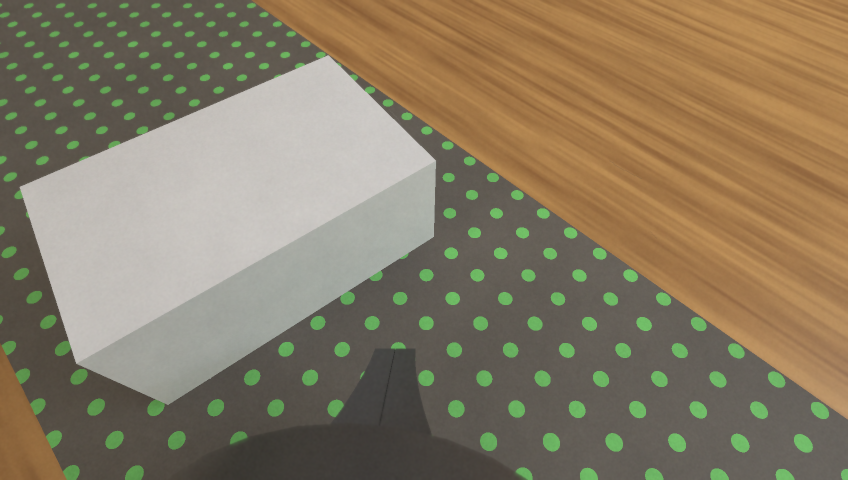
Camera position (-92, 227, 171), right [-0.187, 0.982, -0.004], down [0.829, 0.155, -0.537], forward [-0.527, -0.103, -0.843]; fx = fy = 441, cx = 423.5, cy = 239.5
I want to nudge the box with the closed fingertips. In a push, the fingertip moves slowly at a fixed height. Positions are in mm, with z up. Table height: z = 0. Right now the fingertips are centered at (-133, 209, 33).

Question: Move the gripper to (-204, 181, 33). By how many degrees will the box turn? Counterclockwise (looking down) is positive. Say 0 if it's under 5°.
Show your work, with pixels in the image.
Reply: The push goes from (395, 359) to (367, 177).
In the image, it goes mostly up.
The center of mass is at (255, 215). Projected to the push's height, it's at (248, 203).
The push's line passes right of the center of mass.
Pushing up, right of the center of mass, turns it counterclockwise.
Answer: 20

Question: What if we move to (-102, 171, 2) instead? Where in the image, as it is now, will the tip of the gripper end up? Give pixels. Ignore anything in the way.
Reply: (275, 453)

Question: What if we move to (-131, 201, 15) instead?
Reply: (374, 375)

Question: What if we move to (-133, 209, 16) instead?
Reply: (398, 375)

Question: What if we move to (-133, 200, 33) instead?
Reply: (365, 354)

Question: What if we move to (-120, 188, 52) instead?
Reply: (304, 371)
